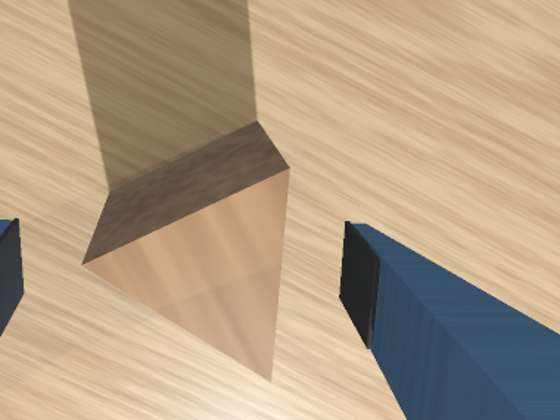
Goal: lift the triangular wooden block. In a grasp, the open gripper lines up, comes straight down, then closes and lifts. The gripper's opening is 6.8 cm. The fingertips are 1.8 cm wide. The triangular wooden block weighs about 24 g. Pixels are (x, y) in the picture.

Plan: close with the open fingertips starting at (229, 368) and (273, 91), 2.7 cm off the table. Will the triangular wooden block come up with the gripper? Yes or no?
Yes
